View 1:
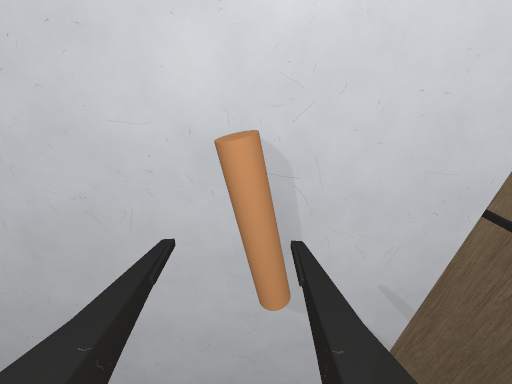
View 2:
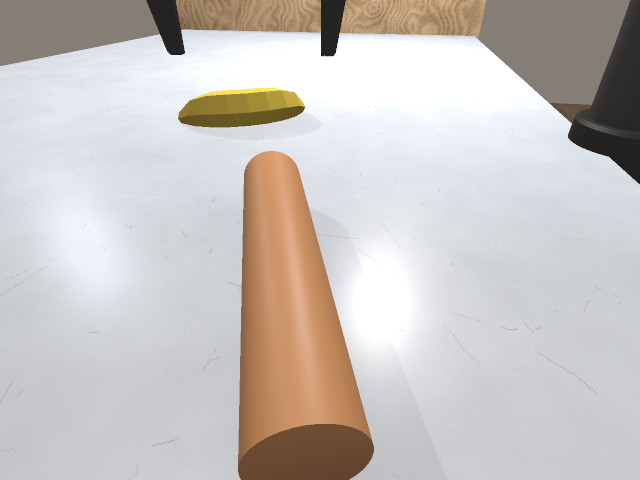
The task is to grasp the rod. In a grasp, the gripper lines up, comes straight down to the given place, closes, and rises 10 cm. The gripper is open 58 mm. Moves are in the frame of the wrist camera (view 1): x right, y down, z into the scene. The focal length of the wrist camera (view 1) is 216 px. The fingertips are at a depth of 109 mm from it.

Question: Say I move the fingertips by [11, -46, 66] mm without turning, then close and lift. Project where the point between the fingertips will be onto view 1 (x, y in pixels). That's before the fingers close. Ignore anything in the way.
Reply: [255, 166]

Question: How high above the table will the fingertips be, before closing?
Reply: 12 mm

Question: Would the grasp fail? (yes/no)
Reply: no

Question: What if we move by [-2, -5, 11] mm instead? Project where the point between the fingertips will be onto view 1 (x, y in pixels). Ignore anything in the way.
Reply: [231, 228]

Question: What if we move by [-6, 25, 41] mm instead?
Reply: [230, 264]

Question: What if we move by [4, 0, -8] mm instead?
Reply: [240, 246]

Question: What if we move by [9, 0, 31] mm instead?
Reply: [252, 231]
